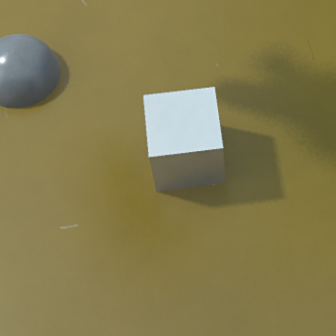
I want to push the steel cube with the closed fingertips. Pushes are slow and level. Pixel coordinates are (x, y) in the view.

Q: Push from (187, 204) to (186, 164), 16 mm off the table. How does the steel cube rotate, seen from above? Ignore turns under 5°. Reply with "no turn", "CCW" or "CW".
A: no turn
